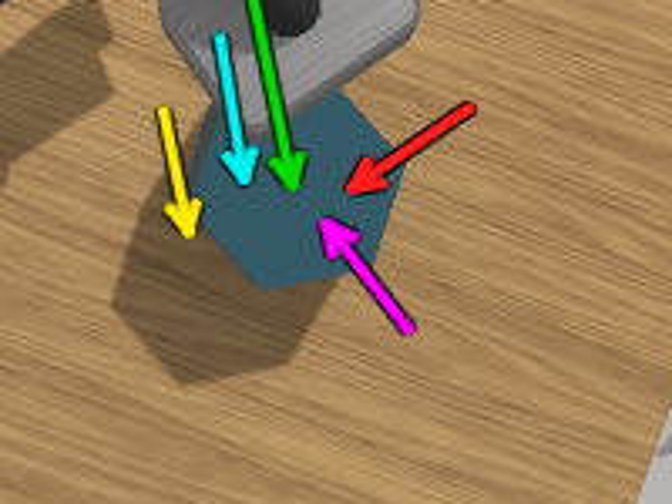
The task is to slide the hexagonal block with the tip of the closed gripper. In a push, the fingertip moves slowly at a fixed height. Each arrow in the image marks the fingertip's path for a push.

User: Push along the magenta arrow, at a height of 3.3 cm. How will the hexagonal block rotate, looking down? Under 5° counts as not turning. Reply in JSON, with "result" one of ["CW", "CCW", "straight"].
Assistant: {"result": "straight"}
